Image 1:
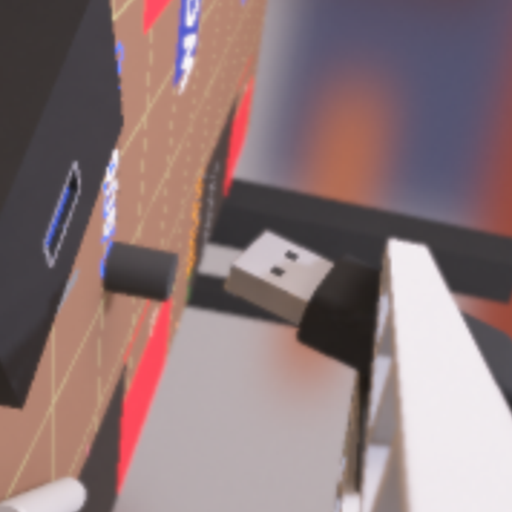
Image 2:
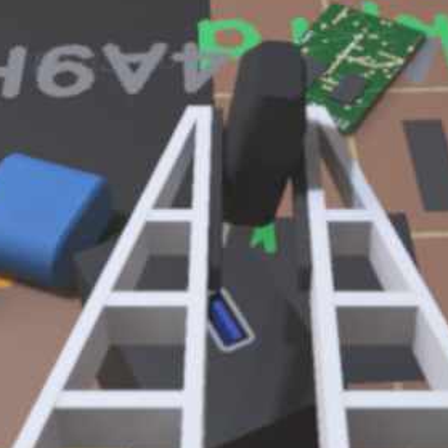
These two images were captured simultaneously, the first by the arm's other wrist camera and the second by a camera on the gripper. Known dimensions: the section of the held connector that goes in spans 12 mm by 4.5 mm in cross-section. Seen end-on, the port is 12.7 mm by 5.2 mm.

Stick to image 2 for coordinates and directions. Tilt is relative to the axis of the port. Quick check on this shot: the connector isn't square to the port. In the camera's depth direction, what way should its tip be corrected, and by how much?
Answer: Toward the camera, 16°
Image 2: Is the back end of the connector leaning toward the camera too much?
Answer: Yes
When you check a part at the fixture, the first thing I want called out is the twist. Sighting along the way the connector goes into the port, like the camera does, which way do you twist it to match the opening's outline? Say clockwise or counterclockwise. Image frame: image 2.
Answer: counterclockwise
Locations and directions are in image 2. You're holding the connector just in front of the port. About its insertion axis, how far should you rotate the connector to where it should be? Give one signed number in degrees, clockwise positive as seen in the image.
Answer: -27°
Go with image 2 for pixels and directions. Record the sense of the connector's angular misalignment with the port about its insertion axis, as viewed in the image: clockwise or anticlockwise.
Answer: clockwise
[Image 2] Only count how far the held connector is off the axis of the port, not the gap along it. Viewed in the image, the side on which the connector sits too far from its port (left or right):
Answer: Right
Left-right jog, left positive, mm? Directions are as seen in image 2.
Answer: 3 mm
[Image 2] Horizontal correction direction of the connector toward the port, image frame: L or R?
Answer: L
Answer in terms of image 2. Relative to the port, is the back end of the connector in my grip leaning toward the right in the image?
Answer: Yes
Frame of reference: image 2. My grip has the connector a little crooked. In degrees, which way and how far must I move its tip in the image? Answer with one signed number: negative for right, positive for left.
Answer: -7°
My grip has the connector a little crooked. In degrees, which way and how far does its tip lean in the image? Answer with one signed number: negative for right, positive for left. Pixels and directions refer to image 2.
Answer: 7°
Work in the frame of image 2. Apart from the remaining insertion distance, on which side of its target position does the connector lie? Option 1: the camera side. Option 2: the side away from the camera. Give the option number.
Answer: 2
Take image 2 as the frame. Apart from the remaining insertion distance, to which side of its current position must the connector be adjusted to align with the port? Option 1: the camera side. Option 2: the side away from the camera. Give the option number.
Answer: 1
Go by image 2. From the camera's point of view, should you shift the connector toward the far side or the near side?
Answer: The near side
